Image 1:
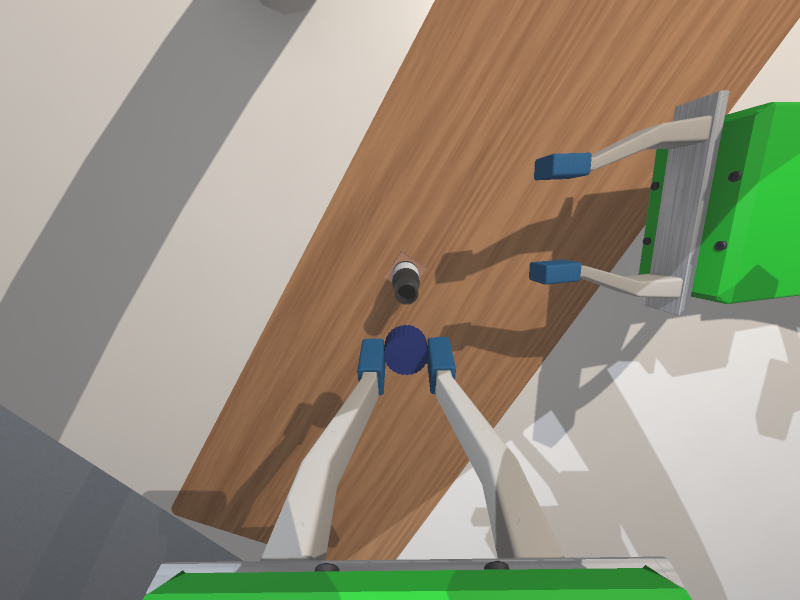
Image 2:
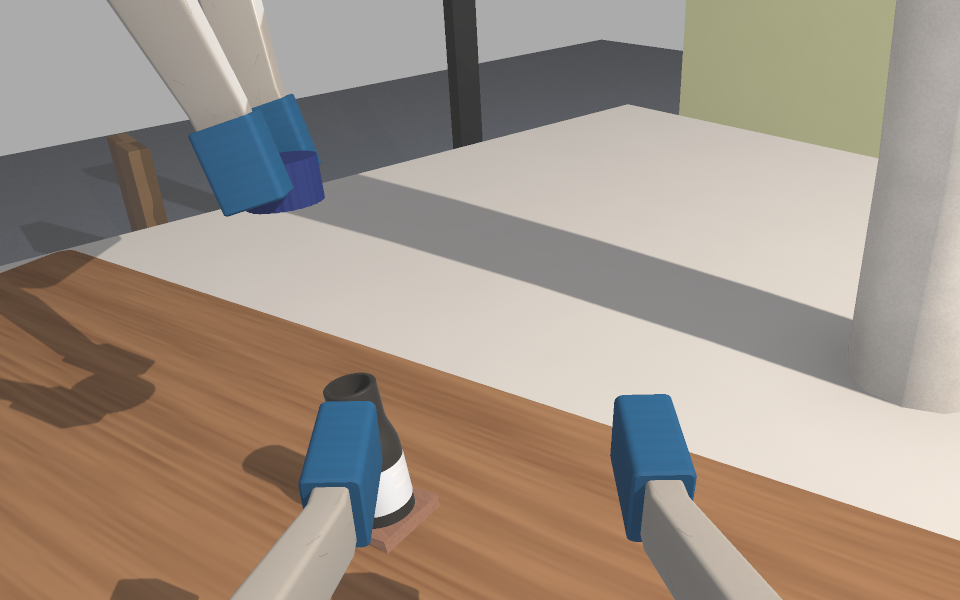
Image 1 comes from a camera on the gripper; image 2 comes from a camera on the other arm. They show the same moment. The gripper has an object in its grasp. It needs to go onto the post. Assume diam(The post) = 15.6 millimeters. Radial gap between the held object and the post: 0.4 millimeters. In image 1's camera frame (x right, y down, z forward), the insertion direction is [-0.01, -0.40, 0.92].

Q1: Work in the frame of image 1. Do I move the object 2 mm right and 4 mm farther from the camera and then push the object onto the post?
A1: No. That move goes the wrong way. Tilt the object's tail end 4 deg farther from the camera, pivoting on its leading end. Move the object 2 mm right and 4 mm closer to the camera. Then push it straight on.
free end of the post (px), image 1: x=406, y=294
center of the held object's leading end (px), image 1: x=405, y=343
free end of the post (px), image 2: x=349, y=385
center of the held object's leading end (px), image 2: x=285, y=203
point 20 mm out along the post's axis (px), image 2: x=331, y=322
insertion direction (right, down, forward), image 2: [0.18, 0.91, 0.36]
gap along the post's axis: 55 mm
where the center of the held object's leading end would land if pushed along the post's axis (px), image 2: x=336, y=383
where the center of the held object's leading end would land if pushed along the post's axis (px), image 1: x=403, y=300
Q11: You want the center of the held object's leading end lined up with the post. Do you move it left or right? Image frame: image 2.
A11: right
